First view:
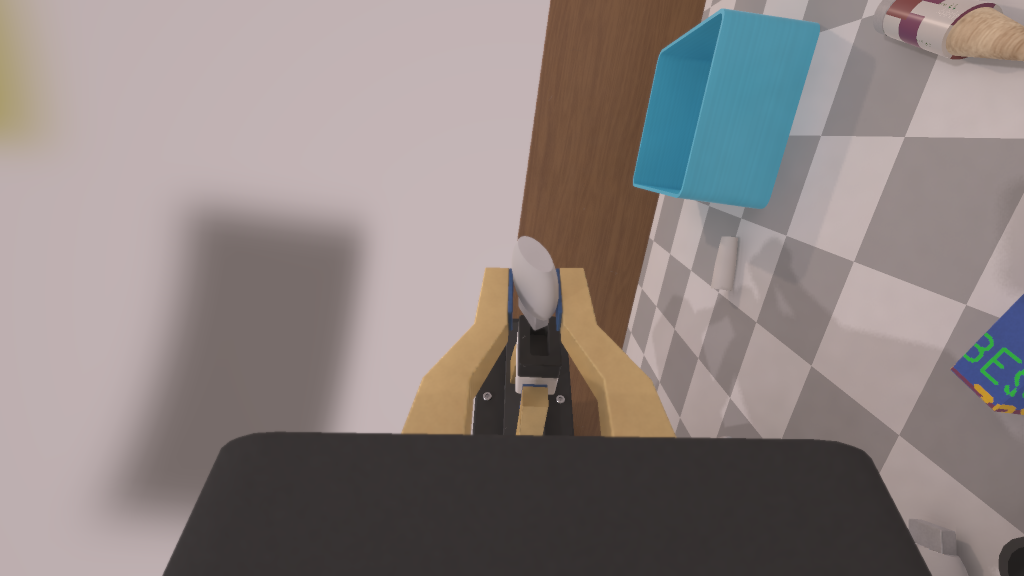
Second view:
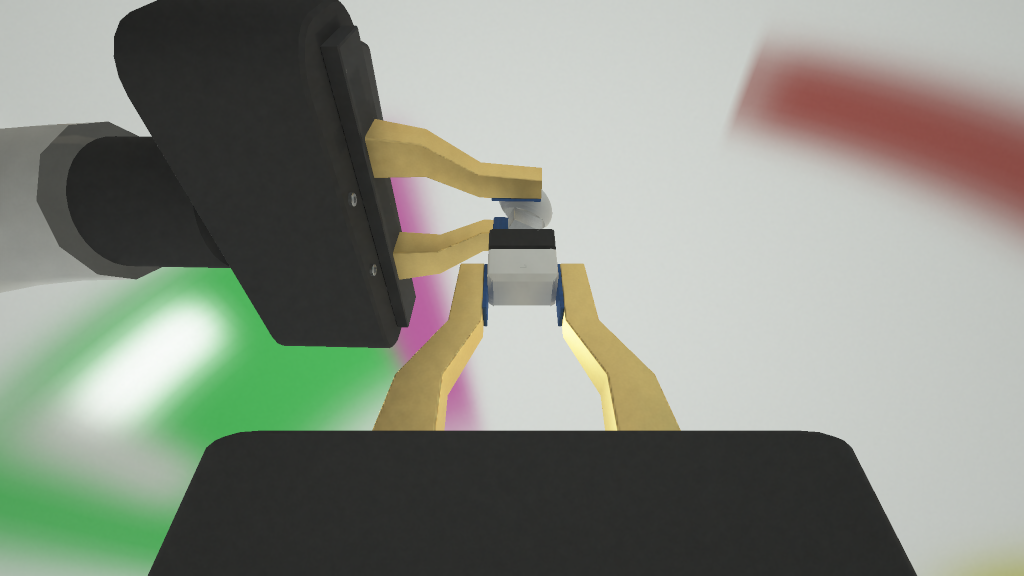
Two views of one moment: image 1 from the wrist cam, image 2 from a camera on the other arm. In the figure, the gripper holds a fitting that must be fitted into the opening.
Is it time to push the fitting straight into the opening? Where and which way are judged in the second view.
No. Tilt the fitting's back end 4° nearer to the camera, pivoting on its tip. Twist it 27° clockwise, as seen from its back end. Move the fitting 1.6 mm to the left and 3.6 mm nearer to the camera. Then guide it straight in.
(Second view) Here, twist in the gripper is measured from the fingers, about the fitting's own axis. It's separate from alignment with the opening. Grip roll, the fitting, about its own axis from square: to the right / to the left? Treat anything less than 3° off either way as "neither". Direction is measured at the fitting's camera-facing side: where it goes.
right
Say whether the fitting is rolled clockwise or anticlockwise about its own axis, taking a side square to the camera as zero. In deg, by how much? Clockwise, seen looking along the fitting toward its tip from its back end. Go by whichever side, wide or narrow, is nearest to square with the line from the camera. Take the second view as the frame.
28° anticlockwise
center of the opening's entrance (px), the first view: (539, 339)
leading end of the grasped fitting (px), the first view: (533, 315)
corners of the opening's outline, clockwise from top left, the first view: (529, 323), (549, 323), (550, 356), (529, 355)
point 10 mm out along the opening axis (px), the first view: (542, 323)
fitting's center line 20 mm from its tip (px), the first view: (534, 277)
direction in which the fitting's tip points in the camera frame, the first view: [0.02, 0.66, 0.75]
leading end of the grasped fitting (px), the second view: (525, 230)
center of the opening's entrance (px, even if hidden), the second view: (521, 245)
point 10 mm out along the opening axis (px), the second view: (521, 227)
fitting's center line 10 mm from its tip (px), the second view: (525, 215)
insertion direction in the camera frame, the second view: [0.00, 0.75, -0.66]
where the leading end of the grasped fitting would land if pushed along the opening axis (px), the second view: (525, 252)
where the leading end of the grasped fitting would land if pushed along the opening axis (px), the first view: (530, 335)
